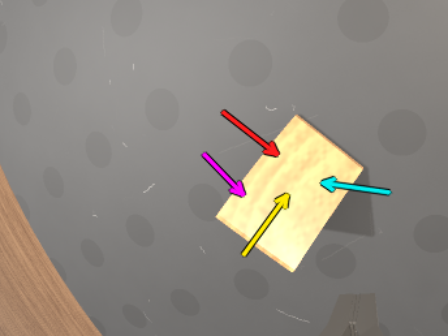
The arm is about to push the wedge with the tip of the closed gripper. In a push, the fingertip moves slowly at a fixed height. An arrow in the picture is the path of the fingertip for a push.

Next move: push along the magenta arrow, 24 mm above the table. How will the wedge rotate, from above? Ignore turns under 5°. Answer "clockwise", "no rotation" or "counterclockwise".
counterclockwise
